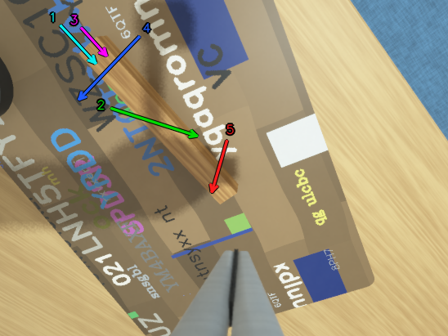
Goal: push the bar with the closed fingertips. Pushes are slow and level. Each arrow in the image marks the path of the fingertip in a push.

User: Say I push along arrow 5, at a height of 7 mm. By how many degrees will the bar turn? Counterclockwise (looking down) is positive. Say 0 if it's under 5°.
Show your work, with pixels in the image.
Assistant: The push goes from (226, 140) to (212, 191).
In the image, it goes mostly down.
The center of mass is at (168, 127).
The push's line passes right of the center of mass.
Pushing down, right of the center of mass, turns it clockwise.
Answer: -16
